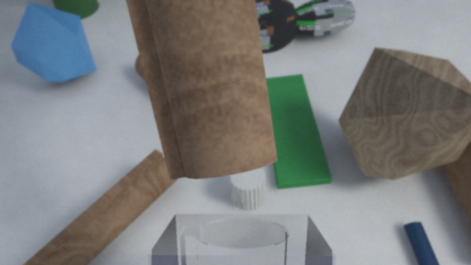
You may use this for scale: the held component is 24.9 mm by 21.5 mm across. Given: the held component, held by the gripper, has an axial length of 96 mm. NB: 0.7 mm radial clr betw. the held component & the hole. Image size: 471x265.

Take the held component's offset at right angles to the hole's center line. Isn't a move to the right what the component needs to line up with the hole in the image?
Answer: Yes

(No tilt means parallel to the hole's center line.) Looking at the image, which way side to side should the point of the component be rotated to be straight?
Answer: Left

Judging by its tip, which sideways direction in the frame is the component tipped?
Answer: Right

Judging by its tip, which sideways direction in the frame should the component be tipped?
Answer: Left
